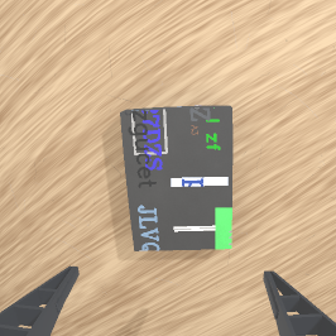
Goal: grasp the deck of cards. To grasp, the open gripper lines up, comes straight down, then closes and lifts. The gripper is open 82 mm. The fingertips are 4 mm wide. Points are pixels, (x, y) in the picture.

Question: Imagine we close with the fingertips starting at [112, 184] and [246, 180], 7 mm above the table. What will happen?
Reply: It's held firmly, and lifts cleanly.
